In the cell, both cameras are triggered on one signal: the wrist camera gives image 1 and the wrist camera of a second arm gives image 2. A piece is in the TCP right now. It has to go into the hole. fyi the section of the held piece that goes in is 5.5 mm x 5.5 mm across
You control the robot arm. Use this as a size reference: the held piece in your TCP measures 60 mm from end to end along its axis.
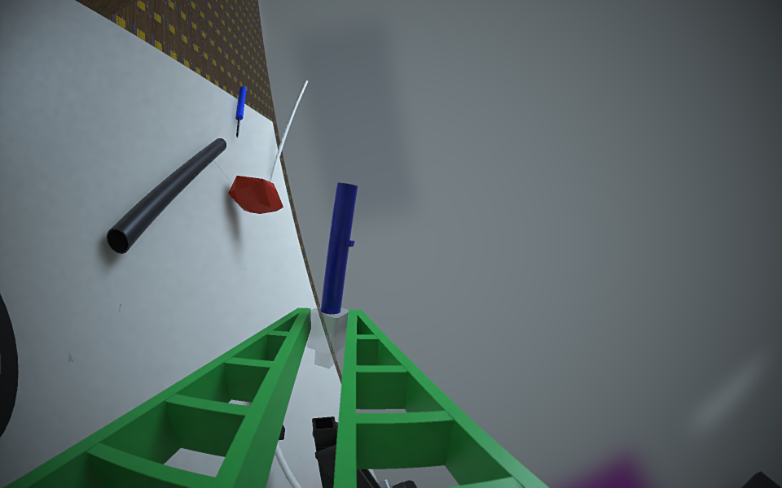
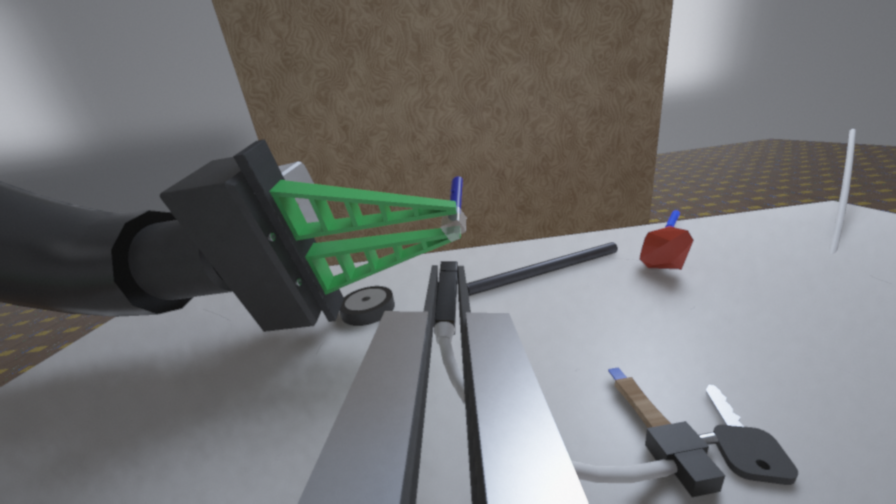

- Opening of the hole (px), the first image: [324, 423]
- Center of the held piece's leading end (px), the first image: [325, 363]
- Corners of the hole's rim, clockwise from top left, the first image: [315, 419], [331, 417], [333, 427], [316, 429]
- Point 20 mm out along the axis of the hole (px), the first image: [319, 378]
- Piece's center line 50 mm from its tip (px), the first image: [342, 216]
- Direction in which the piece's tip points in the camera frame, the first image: [-0.15, 0.99, 0.07]
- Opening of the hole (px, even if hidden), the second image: [449, 267]
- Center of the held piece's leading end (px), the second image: [452, 237]
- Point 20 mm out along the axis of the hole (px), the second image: [450, 245]
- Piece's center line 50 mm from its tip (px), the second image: [456, 188]
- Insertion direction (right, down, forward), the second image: [-0.05, 0.56, -0.82]
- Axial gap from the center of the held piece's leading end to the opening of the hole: 25.0 mm
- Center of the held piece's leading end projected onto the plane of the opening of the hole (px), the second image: [450, 263]
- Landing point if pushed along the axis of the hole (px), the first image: [330, 421]

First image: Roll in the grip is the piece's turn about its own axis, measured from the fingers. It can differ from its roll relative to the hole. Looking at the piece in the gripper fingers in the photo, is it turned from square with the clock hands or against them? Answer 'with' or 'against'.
with

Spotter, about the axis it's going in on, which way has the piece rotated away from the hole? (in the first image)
Clockwise

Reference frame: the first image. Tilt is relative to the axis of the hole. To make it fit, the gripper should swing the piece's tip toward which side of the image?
Right

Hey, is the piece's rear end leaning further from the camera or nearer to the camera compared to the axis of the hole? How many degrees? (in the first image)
Further, 1 degree

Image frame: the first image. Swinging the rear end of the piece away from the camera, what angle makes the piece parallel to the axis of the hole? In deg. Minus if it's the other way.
-1
